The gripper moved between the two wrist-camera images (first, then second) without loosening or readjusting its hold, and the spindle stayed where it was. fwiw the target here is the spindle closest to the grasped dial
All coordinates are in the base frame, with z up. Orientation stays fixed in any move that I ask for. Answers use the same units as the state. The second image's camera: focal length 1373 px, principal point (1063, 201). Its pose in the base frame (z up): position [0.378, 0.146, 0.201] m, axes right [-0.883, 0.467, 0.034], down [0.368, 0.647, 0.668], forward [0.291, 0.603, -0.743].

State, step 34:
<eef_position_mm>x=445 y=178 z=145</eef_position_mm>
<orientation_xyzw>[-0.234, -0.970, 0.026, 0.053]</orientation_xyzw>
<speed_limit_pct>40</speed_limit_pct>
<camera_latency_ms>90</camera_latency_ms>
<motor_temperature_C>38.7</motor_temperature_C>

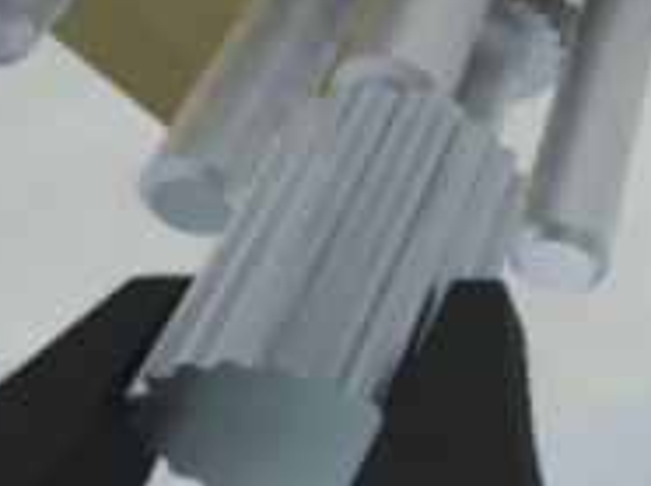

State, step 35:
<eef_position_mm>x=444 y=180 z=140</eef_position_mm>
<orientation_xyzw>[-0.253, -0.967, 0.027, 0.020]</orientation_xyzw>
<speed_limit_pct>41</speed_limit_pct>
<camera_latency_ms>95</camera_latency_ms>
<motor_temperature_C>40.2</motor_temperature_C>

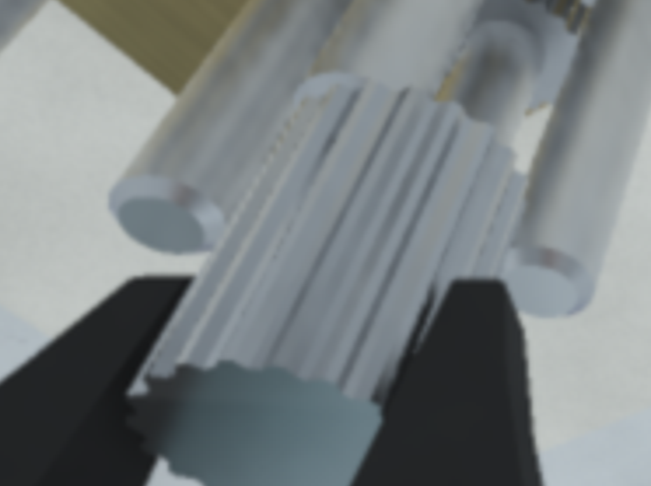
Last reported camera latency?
95 ms
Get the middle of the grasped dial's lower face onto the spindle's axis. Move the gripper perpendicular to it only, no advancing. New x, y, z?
x=448 y=177 z=140
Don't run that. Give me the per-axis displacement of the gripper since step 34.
x=-1 y=2 z=-5
